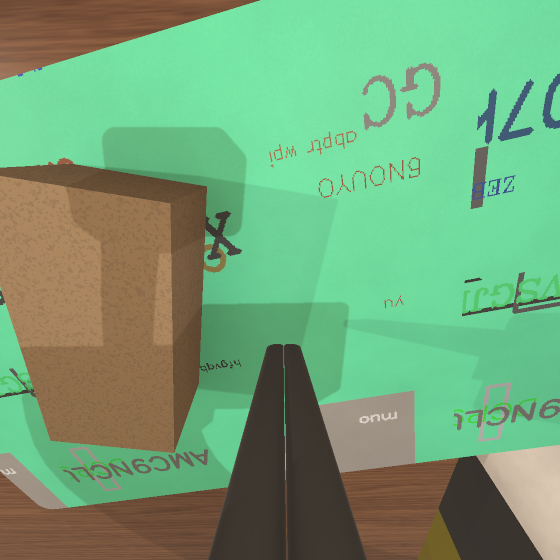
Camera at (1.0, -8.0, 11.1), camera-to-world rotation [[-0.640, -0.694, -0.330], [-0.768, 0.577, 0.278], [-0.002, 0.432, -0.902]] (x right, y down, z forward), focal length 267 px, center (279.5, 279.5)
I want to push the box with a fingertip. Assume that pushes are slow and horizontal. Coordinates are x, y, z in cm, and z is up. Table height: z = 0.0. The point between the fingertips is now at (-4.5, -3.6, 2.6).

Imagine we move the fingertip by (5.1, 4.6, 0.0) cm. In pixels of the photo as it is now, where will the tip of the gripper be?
(108, 327)

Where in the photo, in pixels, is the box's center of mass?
(126, 317)

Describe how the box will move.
It slides along with almost no turn.
